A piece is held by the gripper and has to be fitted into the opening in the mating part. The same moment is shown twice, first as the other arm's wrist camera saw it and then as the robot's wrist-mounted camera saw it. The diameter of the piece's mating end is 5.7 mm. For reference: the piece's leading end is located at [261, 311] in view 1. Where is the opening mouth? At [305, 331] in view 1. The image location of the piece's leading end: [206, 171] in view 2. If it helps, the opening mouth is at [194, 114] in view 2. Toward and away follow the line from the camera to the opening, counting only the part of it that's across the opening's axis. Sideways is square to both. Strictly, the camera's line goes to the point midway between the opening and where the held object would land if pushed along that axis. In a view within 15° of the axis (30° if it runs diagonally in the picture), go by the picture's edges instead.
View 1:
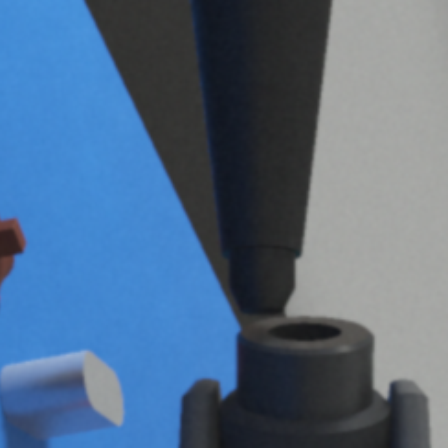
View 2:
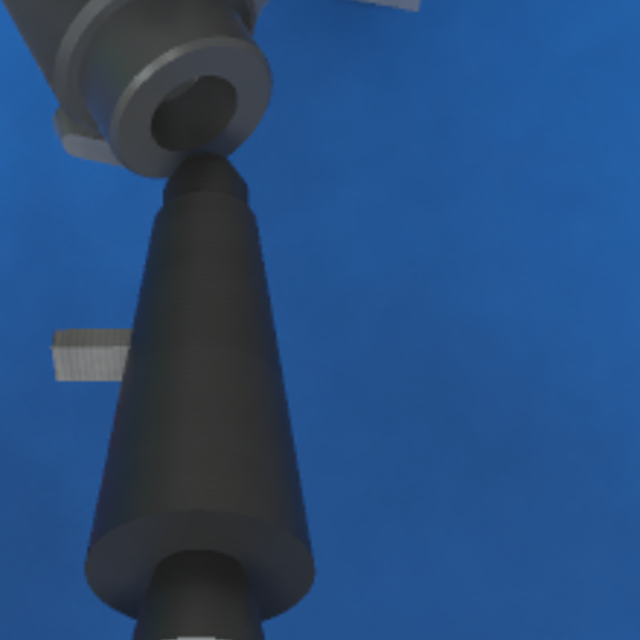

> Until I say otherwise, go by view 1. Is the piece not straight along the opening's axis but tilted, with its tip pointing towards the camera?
Yes
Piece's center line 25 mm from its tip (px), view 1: [261, 30]
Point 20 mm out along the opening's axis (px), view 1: [305, 90]
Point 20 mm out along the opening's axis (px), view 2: [326, 332]
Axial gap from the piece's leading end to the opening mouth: 1.7 mm
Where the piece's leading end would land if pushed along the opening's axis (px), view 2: [195, 153]
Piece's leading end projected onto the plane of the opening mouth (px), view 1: [262, 331]
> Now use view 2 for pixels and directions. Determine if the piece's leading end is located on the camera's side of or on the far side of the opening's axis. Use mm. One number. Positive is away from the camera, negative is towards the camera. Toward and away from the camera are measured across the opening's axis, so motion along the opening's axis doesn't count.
3.4
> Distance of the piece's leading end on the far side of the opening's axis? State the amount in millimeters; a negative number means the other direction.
3.4
